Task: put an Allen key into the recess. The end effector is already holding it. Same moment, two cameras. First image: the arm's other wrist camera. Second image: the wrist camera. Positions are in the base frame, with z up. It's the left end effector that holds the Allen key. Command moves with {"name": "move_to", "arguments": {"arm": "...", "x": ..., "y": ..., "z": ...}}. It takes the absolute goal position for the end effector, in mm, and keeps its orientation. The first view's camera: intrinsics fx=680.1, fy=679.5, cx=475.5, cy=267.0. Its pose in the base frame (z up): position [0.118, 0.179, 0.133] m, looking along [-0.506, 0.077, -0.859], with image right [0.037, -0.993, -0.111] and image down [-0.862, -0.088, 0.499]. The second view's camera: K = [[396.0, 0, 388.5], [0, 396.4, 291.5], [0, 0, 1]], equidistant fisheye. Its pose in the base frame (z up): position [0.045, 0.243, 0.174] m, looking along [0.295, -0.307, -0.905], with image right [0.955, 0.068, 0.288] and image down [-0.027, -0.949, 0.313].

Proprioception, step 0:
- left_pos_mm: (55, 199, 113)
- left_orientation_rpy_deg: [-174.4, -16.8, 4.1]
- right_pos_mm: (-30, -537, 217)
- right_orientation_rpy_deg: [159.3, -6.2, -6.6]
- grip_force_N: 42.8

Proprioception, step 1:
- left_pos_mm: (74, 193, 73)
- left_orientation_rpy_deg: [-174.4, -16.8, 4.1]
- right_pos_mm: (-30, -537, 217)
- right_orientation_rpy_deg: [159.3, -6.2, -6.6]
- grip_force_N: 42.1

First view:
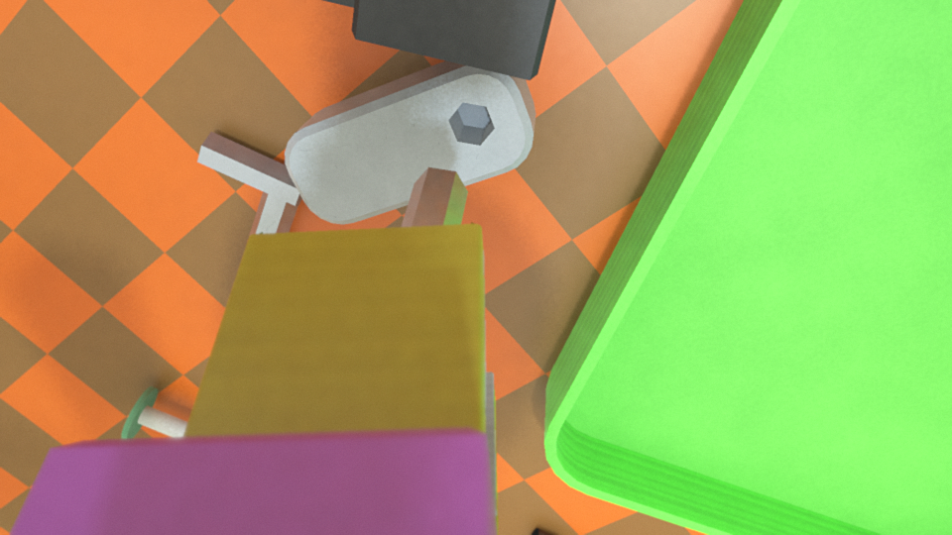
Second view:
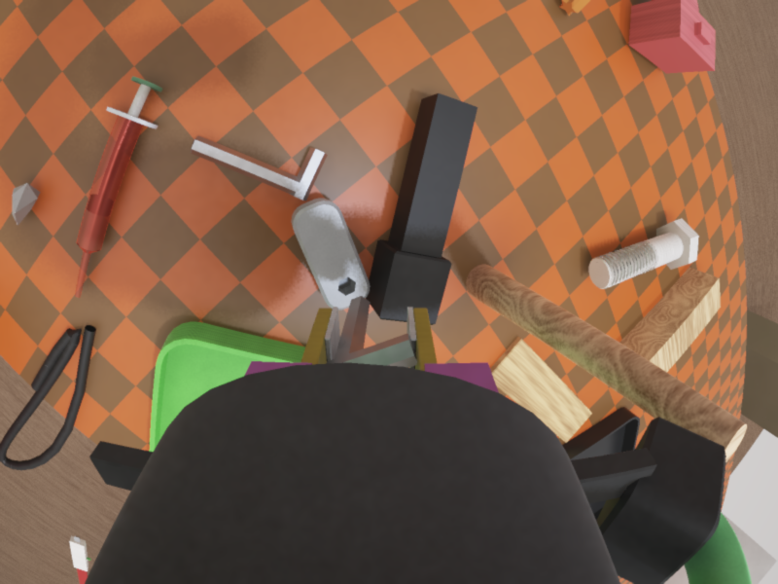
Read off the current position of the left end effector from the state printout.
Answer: (74, 193, 73)
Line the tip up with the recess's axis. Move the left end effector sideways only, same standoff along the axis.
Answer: {"name": "move_to", "arguments": {"arm": "left", "x": 74, "y": 192, "z": 73}}
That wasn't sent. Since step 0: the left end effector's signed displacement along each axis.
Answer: (19, -6, -40)
